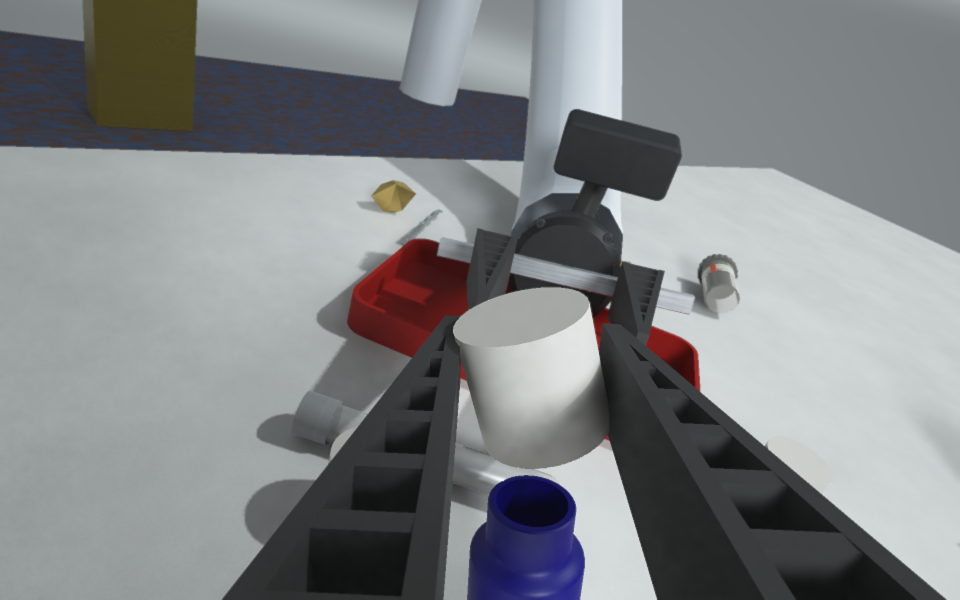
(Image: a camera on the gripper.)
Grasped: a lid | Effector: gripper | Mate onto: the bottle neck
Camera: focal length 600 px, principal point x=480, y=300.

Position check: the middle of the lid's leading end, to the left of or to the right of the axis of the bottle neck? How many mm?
right, 1.5 mm
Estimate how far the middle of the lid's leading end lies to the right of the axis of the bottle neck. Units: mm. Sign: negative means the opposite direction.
+1.5
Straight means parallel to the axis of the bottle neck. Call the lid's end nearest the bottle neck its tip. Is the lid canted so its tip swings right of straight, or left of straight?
Right
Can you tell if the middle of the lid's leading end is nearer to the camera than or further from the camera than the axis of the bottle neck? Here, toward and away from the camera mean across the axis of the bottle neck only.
nearer
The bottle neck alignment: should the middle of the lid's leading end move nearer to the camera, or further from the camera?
further
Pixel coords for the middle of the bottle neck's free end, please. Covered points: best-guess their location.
x=532, y=501
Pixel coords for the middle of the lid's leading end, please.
x=546, y=428
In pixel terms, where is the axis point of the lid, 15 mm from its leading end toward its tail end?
x=531, y=365
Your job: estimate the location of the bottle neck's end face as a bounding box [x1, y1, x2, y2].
[489, 475, 574, 531]
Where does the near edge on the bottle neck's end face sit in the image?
x=528, y=531
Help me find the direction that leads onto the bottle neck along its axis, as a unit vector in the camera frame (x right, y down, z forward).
[-0.05, 0.94, 0.35]
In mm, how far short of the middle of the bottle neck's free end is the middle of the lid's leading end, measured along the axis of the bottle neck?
26.2 mm
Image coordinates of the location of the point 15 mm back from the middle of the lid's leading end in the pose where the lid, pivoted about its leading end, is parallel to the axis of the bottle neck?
x=553, y=363
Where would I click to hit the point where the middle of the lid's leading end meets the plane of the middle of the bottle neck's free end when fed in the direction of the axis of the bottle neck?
x=536, y=530
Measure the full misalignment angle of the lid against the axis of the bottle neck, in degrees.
16°
